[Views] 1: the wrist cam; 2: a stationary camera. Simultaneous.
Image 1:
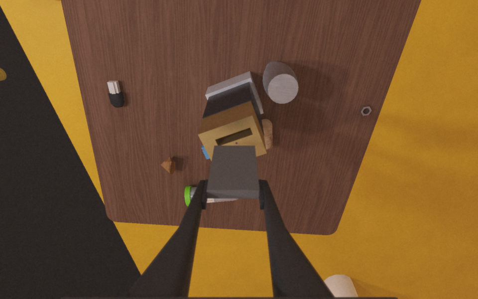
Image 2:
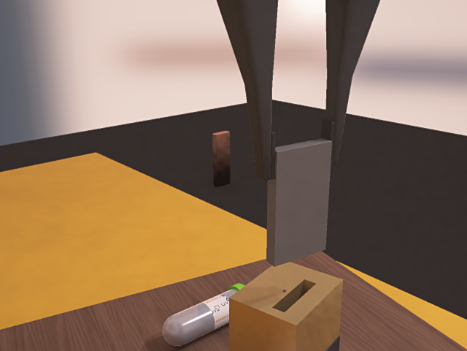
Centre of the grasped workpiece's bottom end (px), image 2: (296, 255)
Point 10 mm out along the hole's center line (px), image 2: (295, 278)
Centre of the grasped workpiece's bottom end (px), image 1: (234, 149)
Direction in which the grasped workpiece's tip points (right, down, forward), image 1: [0.00, -0.49, 0.87]
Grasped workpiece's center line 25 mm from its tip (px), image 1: (234, 165)
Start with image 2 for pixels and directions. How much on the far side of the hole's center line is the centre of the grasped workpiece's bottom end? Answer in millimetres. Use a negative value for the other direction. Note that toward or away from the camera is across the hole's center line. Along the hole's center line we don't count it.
-1.8
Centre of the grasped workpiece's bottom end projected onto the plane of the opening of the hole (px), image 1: (235, 135)
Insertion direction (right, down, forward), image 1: [0.00, -0.49, 0.87]
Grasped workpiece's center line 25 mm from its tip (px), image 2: (298, 209)
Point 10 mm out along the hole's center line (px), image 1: (233, 142)
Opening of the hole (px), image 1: (233, 137)
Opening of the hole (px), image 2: (295, 295)
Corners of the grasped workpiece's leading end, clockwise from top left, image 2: (266, 261), (316, 244), (325, 249), (274, 267)
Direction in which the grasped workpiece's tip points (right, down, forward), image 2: [0.01, 0.95, 0.32]
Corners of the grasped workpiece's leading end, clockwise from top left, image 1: (214, 145), (255, 145), (254, 152), (214, 152)
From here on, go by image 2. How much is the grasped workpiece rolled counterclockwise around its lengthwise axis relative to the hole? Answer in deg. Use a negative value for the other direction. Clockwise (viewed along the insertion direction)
-21.0
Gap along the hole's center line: 24.1 mm
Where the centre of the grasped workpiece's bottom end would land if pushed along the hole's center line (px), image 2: (295, 296)
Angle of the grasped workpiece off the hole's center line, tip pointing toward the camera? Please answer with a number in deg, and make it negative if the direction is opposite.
0.0
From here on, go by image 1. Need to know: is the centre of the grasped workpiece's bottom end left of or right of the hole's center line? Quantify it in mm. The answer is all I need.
1.1 mm right
